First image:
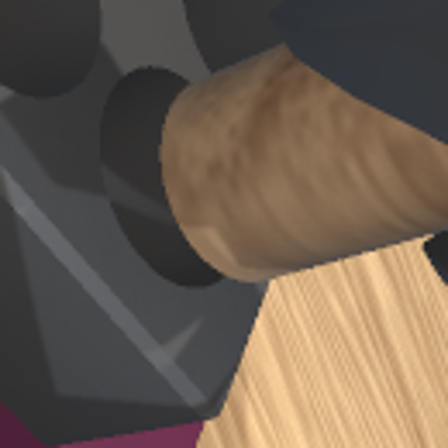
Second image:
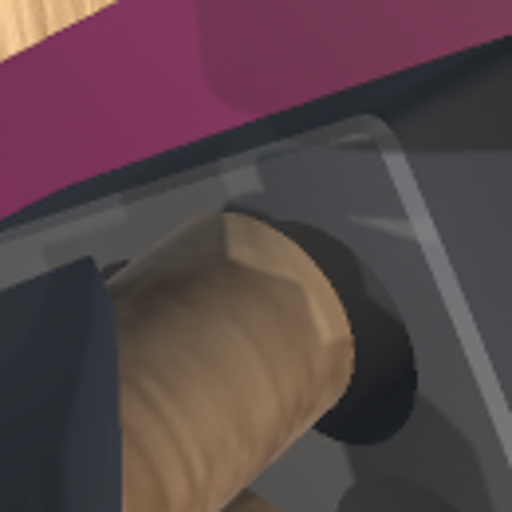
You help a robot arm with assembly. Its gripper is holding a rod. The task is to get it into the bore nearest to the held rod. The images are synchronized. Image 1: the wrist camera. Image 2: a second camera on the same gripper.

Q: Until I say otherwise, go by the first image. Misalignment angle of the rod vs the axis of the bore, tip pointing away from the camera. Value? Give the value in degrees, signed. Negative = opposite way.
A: 7

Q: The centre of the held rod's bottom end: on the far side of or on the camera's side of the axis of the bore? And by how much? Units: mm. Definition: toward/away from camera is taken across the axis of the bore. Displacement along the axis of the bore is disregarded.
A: Far side, 6.3 mm

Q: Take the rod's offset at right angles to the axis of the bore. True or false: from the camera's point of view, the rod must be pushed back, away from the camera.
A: False
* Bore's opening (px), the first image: [177, 175]
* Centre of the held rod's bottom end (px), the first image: [230, 180]
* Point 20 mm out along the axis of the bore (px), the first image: [290, 137]
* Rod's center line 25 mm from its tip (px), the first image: [362, 134]
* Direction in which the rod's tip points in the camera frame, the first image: [-0.58, 0.31, 0.75]
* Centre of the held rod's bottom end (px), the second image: [263, 310]
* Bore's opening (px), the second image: [319, 335]
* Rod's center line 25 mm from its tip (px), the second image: [142, 410]
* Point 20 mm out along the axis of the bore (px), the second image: [213, 405]
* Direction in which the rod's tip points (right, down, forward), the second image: [0.67, -0.54, 0.52]
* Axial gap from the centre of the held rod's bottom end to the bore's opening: 4.1 mm
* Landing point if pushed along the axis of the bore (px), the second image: [284, 297]
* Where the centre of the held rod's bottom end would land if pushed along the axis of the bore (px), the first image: [208, 188]
